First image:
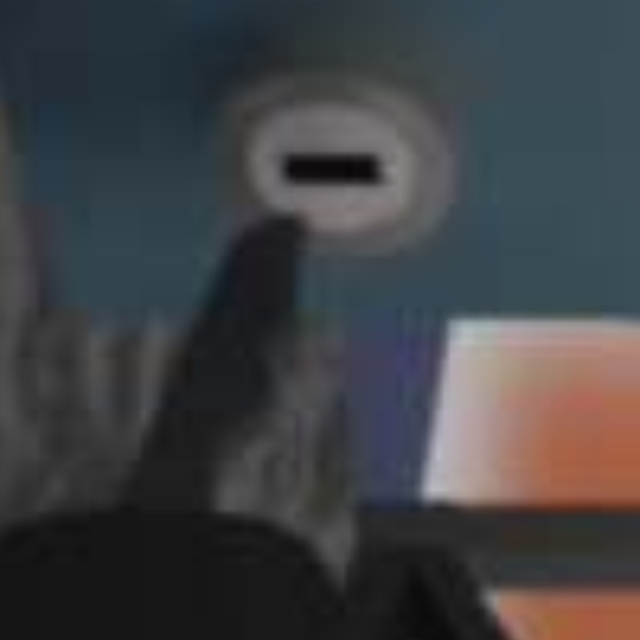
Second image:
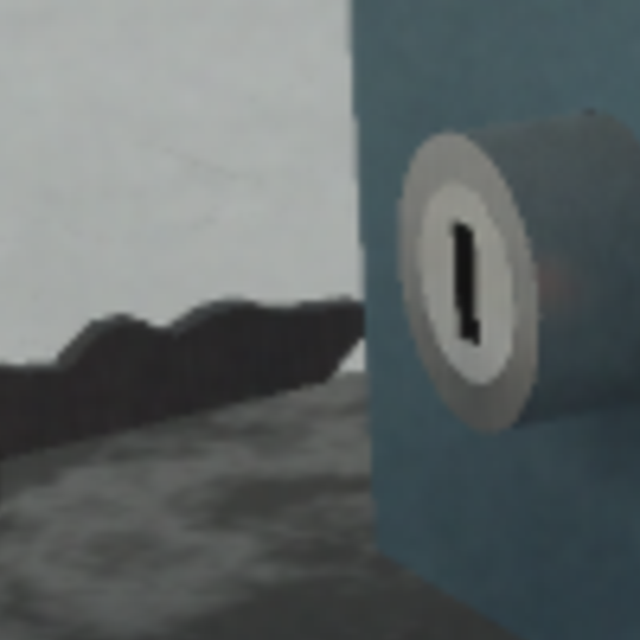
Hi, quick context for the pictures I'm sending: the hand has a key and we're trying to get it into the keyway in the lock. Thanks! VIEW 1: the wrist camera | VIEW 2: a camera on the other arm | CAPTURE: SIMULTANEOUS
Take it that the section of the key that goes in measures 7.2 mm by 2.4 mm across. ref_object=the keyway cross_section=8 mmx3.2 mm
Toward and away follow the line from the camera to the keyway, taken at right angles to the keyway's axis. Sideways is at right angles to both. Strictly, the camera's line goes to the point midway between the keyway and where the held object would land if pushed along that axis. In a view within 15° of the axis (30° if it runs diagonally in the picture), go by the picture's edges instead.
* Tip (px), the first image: [293, 224]
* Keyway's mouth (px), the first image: [331, 169]
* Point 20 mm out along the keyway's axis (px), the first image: [270, 361]
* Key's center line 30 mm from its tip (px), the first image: [150, 584]
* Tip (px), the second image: [356, 315]
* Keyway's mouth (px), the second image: [466, 283]
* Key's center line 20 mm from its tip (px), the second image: [71, 381]
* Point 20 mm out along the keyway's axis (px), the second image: [184, 331]
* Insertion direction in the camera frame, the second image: [0.90, -0.16, 0.40]
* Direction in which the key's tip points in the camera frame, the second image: [0.89, -0.21, 0.40]
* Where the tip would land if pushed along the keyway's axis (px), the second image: [459, 297]
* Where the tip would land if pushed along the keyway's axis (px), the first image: [315, 159]

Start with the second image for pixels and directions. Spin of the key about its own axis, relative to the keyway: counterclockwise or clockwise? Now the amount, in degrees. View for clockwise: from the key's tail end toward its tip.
0°

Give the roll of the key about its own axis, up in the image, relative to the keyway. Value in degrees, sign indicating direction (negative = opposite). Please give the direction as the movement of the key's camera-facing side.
0

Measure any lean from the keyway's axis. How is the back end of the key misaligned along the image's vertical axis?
Tilted down

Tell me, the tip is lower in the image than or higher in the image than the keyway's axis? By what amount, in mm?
Lower, 0.8 mm

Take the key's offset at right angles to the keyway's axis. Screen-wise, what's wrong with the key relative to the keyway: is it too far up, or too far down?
It's too far down on the screen.

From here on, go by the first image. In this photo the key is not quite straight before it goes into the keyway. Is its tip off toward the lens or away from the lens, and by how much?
Toward the lens, 2°

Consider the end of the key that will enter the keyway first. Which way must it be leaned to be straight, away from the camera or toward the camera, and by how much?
Away from the camera, 2°

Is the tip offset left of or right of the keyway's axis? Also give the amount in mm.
Left, 1.5 mm
